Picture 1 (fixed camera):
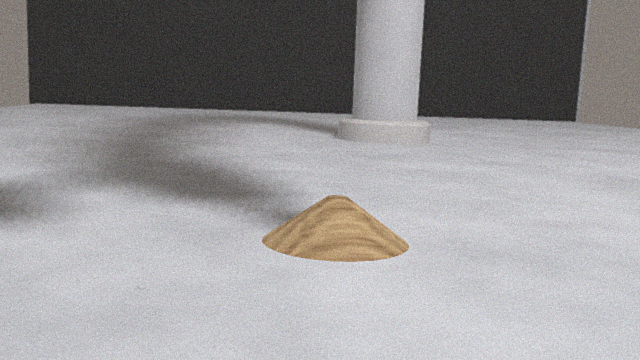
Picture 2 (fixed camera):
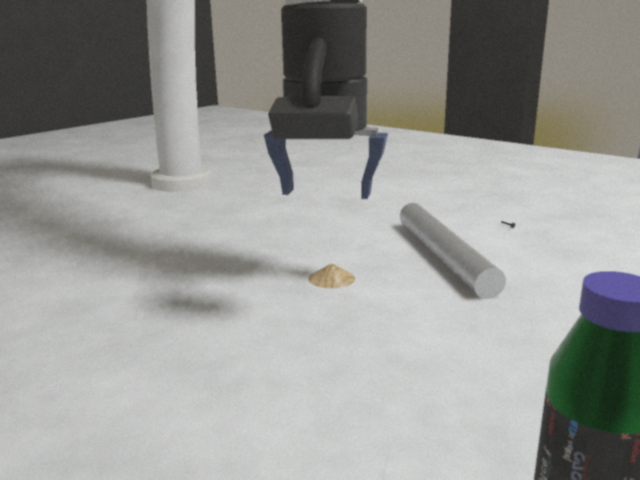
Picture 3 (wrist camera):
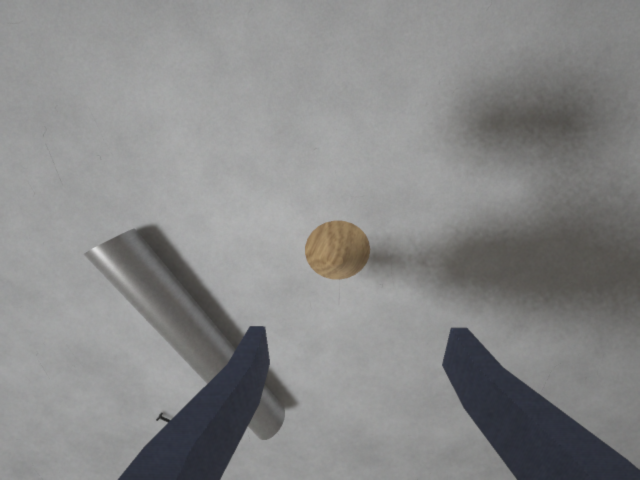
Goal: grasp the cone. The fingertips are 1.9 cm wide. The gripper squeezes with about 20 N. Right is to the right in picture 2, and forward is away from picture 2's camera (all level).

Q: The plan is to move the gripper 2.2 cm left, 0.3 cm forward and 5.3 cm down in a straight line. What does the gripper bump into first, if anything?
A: Nothing
